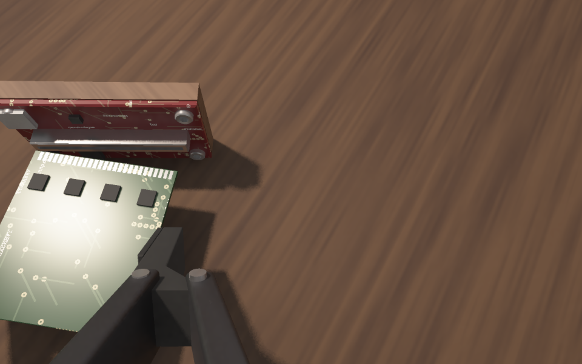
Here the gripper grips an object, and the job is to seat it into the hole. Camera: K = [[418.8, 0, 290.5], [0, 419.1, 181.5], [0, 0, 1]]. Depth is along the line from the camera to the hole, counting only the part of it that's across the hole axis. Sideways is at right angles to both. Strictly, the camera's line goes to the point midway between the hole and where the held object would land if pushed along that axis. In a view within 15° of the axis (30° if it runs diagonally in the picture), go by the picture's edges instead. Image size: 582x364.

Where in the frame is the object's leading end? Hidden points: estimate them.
[106, 161]
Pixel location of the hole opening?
[110, 148]
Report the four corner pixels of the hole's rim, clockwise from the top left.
[37, 146], [181, 147], [182, 150], [39, 149]
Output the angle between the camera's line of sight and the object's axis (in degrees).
68
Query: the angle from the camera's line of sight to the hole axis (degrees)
62
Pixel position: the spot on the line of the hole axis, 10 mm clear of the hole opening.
[106, 170]
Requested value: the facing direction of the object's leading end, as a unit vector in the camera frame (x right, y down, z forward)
[0.15, -0.89, 0.44]
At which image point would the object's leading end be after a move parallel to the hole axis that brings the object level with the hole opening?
[109, 146]
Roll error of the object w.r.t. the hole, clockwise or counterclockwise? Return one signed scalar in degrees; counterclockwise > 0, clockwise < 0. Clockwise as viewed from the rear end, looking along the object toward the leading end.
0
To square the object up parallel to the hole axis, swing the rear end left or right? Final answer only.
Right
